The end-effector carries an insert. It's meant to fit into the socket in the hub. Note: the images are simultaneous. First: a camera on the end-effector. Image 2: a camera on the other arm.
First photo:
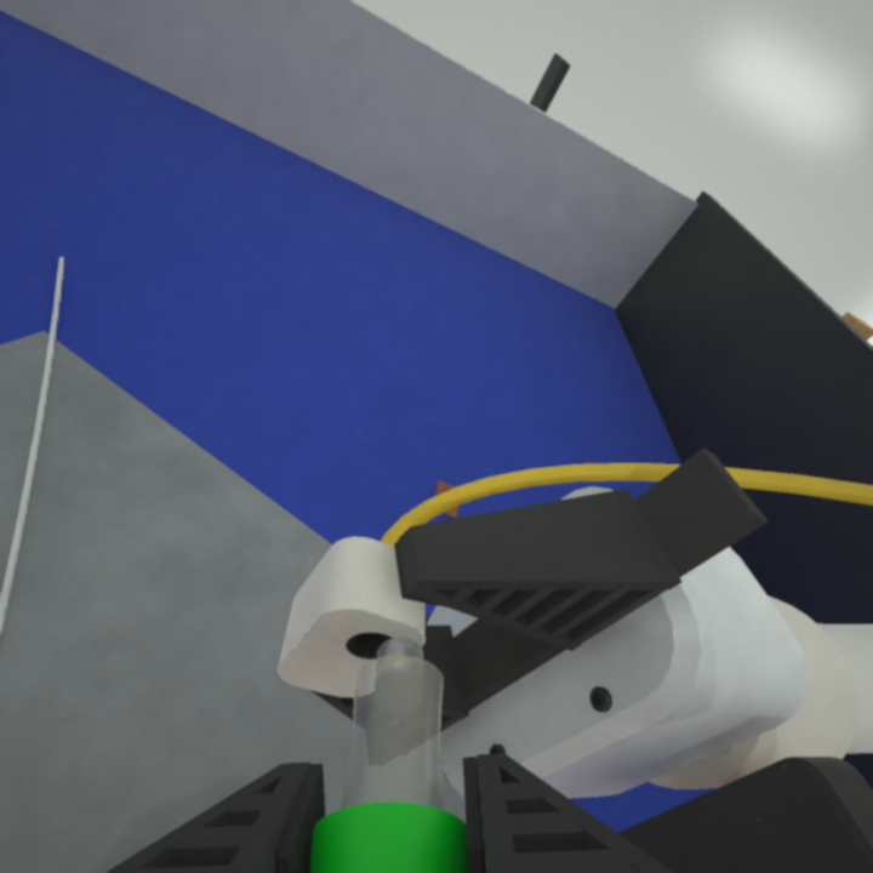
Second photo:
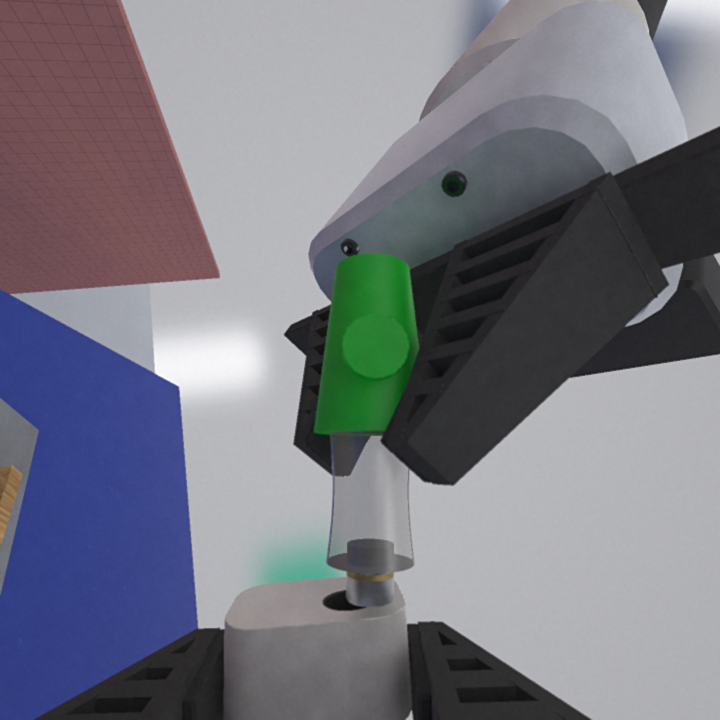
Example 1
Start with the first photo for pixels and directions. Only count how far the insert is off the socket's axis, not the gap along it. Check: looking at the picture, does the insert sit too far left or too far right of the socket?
Too far right
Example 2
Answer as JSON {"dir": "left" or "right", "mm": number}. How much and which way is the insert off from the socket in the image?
{"dir": "right", "mm": 5.4}
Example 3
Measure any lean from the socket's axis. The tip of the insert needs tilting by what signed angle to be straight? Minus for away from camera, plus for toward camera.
+5°
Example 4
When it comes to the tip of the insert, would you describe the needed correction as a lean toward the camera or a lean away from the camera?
Toward
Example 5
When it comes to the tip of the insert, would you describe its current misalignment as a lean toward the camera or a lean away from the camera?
Away
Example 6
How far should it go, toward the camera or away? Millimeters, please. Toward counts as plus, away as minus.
-1.2 mm
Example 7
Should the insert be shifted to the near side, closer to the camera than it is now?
No
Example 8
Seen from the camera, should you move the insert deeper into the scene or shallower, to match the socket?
Deeper
